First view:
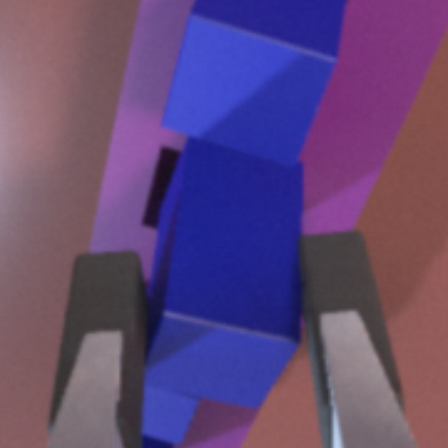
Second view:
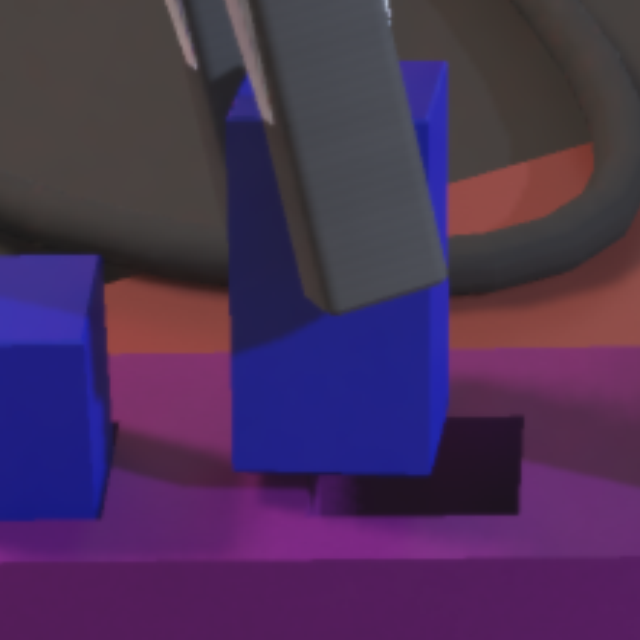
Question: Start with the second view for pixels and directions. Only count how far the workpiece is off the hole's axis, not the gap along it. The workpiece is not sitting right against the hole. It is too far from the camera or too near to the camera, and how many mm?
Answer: Too far from the camera, by 3 mm.
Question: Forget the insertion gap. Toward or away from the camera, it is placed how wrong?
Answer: Too far away from the camera
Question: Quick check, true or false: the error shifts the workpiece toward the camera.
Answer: False
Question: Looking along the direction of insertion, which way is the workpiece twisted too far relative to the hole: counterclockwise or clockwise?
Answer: clockwise
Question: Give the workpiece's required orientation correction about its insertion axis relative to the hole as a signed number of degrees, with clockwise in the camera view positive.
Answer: -3°
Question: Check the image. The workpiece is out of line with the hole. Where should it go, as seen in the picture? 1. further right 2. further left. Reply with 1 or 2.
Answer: 1
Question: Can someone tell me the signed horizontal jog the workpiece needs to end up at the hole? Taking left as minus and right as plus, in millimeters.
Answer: +6 mm
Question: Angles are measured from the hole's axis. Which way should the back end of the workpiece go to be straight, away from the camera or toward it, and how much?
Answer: Toward the camera, 7 degrees.
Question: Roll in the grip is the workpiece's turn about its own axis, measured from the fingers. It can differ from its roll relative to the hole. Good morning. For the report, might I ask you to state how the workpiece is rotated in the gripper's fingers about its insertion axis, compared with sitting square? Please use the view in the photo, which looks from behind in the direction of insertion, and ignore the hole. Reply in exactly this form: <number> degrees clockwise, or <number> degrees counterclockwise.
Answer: 21 degrees clockwise
